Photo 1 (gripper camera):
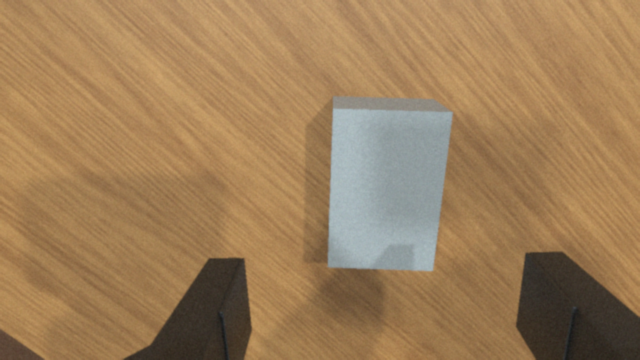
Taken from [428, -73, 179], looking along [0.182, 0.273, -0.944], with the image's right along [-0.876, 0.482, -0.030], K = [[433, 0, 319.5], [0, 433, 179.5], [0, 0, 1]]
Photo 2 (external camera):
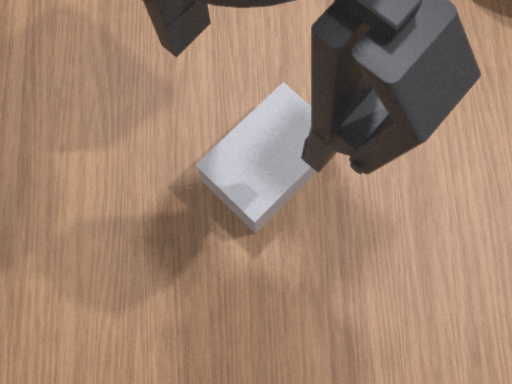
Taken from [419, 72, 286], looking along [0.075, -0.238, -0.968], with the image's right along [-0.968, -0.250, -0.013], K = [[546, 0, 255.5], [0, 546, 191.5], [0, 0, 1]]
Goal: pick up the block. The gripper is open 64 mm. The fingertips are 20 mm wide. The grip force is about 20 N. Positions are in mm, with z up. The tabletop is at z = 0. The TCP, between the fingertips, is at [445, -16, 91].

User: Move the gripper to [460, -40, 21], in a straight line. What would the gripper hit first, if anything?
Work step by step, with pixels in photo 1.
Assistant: Path of the gripper's tip: [382, 292] to [298, 155]
Height above the table: 91 mm to 21 mm
After 66 mm, a finger hits the block at [395, 136].
Answer: The block
